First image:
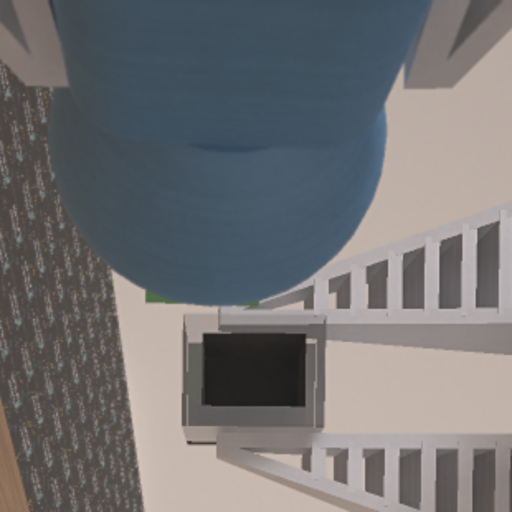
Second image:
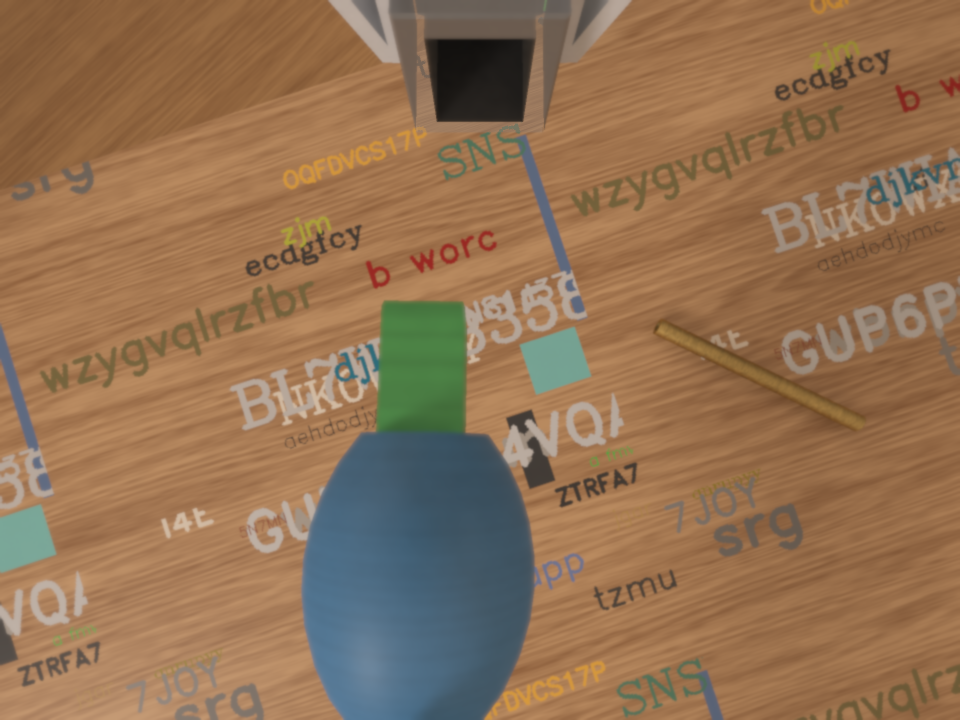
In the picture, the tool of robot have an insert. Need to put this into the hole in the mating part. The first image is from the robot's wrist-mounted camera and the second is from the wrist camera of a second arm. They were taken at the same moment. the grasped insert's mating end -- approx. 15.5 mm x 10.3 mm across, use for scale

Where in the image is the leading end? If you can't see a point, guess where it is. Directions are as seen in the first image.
(202, 269)

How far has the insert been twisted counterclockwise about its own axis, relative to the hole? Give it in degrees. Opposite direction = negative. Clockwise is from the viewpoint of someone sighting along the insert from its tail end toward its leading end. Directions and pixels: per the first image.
0

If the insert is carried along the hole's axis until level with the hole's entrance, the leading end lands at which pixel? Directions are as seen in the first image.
(207, 327)

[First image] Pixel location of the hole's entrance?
(253, 369)

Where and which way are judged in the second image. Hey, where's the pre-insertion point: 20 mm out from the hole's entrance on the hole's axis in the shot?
(480, 238)

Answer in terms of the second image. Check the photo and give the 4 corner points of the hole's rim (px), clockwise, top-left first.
(424, 38), (535, 38), (523, 122), (436, 122)

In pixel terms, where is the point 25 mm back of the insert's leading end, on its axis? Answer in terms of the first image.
(212, 187)

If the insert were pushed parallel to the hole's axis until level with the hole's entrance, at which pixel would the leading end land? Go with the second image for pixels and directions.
(430, 119)

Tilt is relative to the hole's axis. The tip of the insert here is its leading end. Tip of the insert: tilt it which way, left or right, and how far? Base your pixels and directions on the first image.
4° to the right

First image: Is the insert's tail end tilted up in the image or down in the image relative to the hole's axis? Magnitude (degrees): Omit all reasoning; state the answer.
1° up

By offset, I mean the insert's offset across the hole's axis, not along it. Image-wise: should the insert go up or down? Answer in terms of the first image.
Down

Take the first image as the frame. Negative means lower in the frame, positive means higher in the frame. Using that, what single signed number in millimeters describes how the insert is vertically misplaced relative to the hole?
+7.2 mm

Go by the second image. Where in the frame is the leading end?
(428, 315)

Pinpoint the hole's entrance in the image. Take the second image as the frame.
(480, 85)

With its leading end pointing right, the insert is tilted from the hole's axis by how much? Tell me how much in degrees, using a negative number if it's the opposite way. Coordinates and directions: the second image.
1
